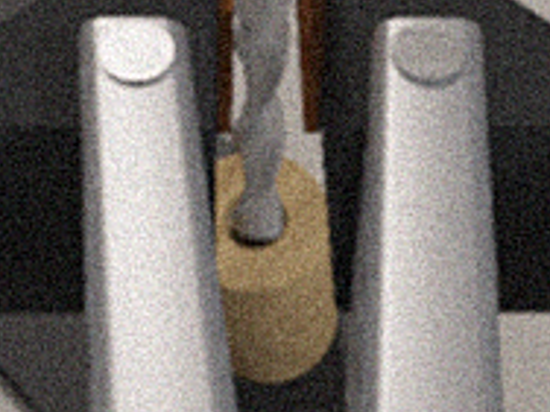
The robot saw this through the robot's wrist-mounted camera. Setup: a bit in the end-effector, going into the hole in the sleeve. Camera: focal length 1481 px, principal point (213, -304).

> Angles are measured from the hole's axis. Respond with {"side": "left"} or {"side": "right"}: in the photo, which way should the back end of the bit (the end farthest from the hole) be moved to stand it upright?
{"side": "left"}
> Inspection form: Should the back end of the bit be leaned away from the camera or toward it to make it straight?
The back end should be leaned 6.2° toward the camera.
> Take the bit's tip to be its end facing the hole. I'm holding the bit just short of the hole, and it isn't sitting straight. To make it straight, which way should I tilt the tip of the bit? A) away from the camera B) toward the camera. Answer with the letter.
A
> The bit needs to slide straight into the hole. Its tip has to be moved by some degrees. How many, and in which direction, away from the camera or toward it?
6.2 degrees, away from the camera.
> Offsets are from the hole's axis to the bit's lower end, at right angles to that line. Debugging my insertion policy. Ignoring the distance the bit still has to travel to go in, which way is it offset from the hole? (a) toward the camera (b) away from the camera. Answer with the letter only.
a
